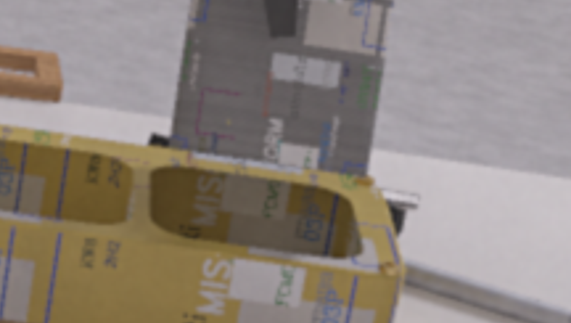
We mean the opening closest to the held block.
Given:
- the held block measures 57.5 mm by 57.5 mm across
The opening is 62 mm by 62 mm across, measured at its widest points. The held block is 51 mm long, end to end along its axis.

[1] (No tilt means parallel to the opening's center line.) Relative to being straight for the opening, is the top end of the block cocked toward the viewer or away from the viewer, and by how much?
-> Away from the viewer, 17°

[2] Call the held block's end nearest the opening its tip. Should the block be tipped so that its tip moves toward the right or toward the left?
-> Its tip should move toward the left.
